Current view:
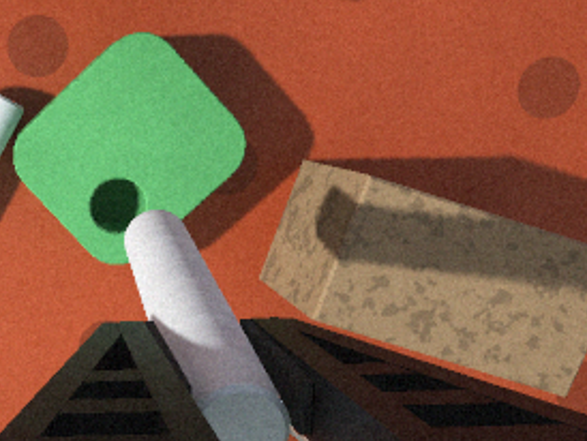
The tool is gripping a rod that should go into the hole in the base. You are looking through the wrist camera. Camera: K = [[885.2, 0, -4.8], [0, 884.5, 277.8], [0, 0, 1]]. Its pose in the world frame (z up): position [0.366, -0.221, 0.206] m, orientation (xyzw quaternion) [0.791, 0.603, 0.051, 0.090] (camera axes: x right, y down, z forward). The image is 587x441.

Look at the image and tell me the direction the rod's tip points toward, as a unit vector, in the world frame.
[-0.14, 0.05, -0.99]
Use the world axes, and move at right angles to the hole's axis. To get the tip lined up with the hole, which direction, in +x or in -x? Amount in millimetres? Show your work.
Move right ≈ -1.6 mm, along [0.27, 0.96, 0.00]
Move down in the image ≈ -0.2 mm, along [0.96, -0.27, 0.00]
x: -1.6 × 0.27 + -0.2 × 0.96 = -0.6 mm
Answer: -x, 0.6 mm
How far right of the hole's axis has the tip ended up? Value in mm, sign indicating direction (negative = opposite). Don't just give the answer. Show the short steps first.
Tip at (155, 238), hole at (118, 206)
Gap along the axis ≈ 41.7 mm
Pushed straight in, it lands at (126, 207)
Its miss has a component of 7.7 px right
Scale that way ≈ 4.69 px/mm
Offset = 7.7 / 4.69 = 1.6 mm
Answer: 1.6
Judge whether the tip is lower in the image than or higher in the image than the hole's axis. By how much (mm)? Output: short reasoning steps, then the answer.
Tip at (155, 238), hole at (118, 206)
Gap along the axis ≈ 41.7 mm
Pushed straight in, it lands at (126, 207)
Its miss has a component of 1.1 px down in the image
Scale that way ≈ 4.65 px/mm
Offset = 1.1 / 4.65 = 0.2 mm
Answer: lower, 0.2 mm
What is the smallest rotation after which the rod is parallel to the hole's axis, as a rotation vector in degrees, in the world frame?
[-3, -8, 0]
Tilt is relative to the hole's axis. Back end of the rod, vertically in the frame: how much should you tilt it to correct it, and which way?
9°, up
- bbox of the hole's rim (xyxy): [91, 178, 146, 233]
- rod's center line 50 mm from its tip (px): (212, 371)
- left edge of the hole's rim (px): (91, 205)
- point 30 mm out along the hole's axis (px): (136, 226)
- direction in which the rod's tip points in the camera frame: [0.04, -0.35, 0.94]
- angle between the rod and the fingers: 9 degrees
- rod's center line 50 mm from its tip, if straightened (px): (221, 309)
